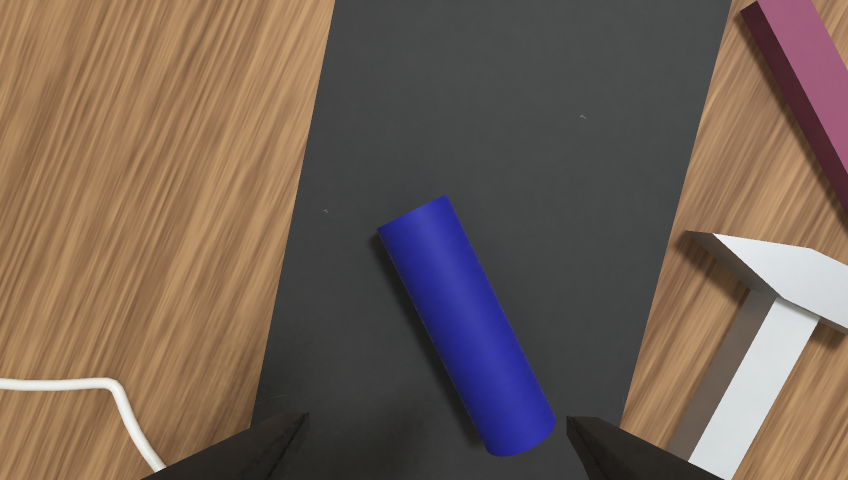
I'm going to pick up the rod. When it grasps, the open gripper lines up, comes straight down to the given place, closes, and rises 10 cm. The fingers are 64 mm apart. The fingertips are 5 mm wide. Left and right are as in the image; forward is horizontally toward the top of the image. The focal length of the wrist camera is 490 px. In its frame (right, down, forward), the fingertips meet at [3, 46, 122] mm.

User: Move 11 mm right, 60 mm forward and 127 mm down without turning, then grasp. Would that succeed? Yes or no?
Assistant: No

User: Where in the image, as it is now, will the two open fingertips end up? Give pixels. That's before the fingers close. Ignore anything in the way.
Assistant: [395, 192] and [524, 192]

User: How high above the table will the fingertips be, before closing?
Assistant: 19 mm

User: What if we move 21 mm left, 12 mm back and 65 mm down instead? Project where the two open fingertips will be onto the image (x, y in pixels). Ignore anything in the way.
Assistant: [299, 376] and [465, 378]

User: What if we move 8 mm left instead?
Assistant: [278, 419] and [534, 423]

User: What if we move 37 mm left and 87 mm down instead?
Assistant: [276, 330] and [425, 331]

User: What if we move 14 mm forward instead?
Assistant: [308, 366] and [567, 369]
